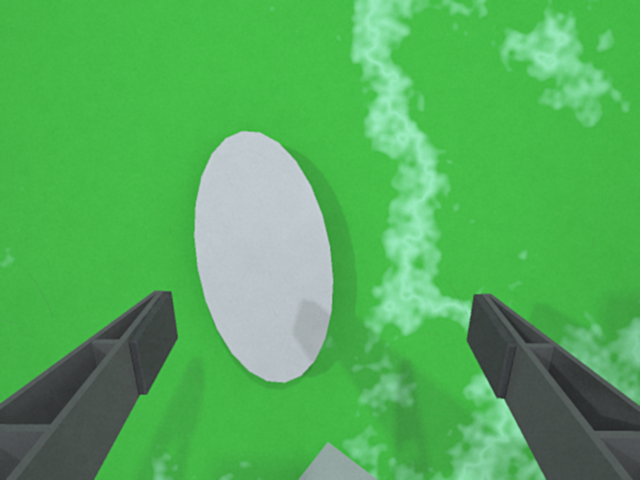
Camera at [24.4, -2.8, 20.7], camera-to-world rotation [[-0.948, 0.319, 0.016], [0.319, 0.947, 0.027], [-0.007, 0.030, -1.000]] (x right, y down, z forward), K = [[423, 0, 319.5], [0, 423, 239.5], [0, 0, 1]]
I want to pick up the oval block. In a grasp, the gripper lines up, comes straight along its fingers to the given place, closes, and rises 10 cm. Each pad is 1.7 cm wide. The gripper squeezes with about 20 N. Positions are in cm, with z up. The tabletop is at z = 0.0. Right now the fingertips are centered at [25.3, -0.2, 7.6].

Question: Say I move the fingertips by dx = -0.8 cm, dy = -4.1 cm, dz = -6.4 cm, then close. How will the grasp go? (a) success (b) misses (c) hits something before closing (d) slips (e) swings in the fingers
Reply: c

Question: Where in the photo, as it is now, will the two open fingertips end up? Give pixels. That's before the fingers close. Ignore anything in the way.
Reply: [211, 196] and [409, 198]

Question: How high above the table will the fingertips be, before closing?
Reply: 1.2 cm

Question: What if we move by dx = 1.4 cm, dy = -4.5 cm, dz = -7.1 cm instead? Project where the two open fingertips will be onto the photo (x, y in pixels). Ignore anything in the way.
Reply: [168, 203] and [360, 204]

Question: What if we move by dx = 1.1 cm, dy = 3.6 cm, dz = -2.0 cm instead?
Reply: [200, 407] and [452, 410]
